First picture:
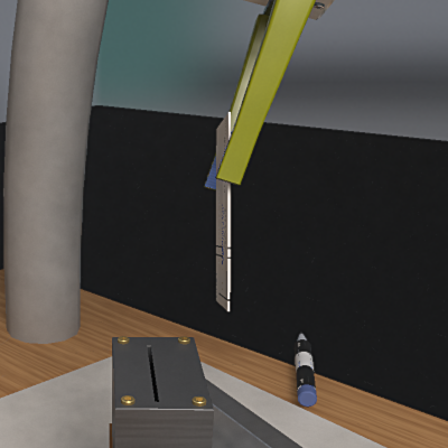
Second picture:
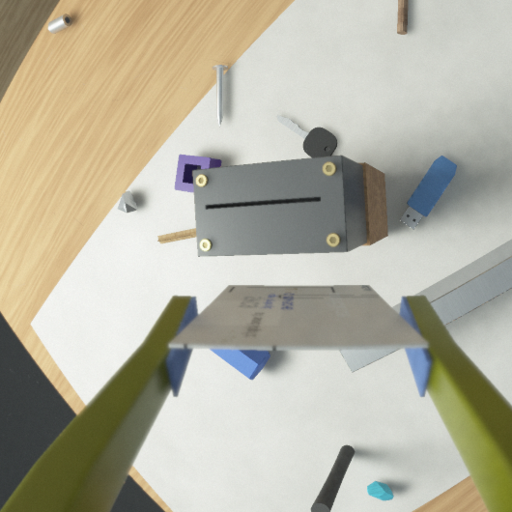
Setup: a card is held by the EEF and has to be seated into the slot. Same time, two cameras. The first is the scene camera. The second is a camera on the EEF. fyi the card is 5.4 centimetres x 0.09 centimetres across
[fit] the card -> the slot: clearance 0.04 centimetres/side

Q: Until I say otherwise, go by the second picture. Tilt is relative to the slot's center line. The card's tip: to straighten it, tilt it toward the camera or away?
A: Toward, by 17.2°.

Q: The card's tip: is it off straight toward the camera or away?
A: Away, by 17.2°.

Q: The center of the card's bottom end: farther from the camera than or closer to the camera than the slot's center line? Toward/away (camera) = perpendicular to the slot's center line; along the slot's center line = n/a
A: Closer

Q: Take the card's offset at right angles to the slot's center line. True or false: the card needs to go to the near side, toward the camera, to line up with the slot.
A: False

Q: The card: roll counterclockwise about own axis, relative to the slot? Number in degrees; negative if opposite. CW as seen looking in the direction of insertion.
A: -3.2

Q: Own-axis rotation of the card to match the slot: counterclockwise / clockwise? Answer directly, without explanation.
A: Counterclockwise

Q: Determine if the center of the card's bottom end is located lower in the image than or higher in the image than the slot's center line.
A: Lower

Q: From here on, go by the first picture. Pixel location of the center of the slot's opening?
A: [152, 371]

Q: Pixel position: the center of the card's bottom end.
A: [222, 305]

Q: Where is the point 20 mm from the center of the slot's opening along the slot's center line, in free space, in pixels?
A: [153, 332]

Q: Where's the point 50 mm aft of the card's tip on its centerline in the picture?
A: [222, 199]

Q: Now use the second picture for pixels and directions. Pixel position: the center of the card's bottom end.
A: [298, 286]

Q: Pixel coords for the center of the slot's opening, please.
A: [260, 203]

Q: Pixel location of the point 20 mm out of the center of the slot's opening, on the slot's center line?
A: [241, 202]

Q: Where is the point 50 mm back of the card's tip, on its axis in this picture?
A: [298, 312]

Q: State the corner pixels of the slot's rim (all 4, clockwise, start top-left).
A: [206, 205], [319, 196], [319, 201], [207, 208]

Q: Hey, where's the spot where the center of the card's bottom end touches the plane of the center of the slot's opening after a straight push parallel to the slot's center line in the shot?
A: [315, 277]

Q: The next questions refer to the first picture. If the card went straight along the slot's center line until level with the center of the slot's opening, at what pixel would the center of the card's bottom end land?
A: [219, 349]

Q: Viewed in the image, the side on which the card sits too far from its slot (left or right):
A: Right

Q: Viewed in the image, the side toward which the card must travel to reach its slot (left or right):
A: Left
